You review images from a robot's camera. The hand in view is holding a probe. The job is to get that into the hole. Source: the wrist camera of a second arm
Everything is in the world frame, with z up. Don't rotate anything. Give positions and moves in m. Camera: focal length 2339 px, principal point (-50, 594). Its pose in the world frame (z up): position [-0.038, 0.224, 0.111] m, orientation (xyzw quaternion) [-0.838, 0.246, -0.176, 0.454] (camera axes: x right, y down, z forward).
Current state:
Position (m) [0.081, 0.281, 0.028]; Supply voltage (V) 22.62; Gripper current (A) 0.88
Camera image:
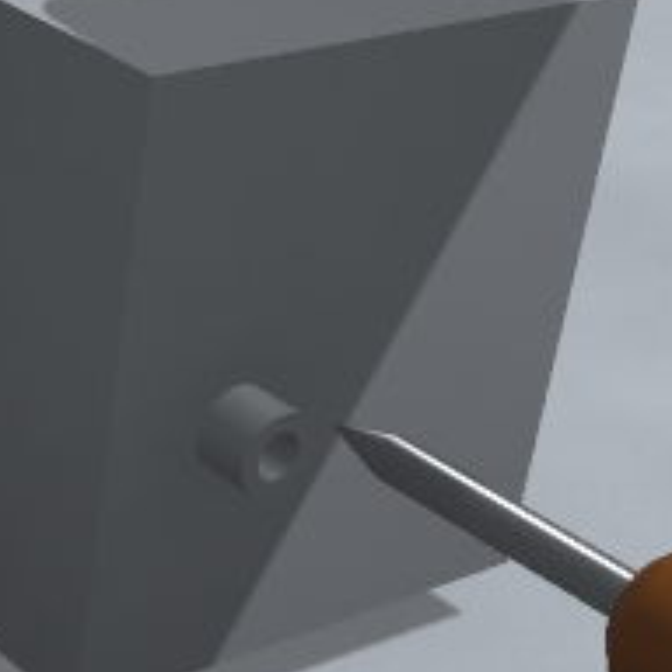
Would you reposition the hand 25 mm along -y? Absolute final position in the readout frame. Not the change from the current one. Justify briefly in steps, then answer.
Now at [0.081, 0.281, 0.028]
Move by [0.000, -0.025, 0.000]
x: 0.081 + 0.000 = 0.081
y: 0.281 - 0.025 = 0.256
z: 0.028 + 0.000 = 0.028
Answer: [0.081, 0.256, 0.028]
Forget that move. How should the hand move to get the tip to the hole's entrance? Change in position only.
[-0.002, 0.003, -0.004]
